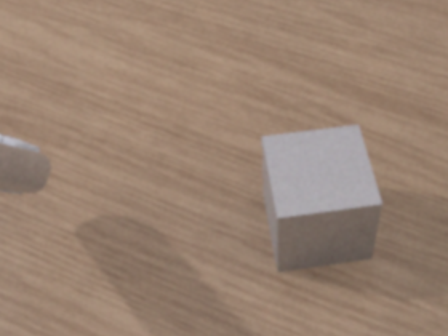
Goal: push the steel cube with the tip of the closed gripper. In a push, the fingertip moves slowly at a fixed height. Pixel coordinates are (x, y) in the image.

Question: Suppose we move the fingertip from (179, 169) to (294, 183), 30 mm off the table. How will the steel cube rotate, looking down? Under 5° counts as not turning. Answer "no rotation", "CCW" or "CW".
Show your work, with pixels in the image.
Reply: In the image, it goes mostly right.
The center of mass is at (317, 199). Projected to the push's height, it's at (318, 185).
The push's line passes through the center of mass.
Pushing right, through the center of mass, slides it with almost no turn.
Answer: no rotation
